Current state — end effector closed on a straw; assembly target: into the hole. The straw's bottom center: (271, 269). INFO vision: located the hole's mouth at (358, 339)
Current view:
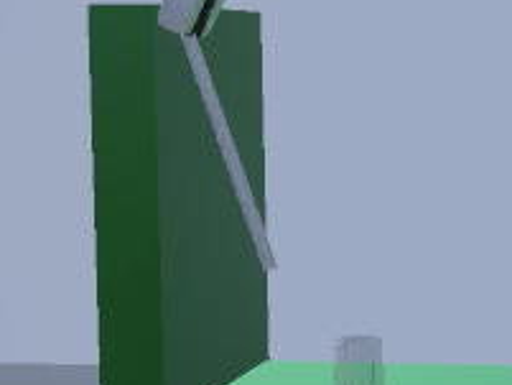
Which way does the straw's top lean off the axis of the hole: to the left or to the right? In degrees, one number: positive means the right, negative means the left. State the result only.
-18

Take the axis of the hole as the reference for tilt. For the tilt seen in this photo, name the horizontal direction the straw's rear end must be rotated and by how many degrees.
Right, 18°

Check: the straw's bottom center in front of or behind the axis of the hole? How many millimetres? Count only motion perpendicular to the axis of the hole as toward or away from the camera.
Can't tell exactly from this view: somewhere between 0.0 mm and 19.0 mm behind. I'd look again from closer, or from another side.

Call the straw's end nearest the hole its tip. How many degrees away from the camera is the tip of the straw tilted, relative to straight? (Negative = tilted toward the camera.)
-9°

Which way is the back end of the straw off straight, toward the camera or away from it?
Away from the camera, by 9°.

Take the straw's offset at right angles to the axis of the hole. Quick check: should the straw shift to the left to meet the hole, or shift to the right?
It should shift to the right.
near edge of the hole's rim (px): (358, 342)
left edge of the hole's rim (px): (344, 339)
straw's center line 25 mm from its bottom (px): (246, 198)
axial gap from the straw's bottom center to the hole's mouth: 22.2 mm
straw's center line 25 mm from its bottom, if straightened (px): (269, 194)
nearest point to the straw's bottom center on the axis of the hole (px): (356, 272)
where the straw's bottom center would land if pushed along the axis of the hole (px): (272, 335)
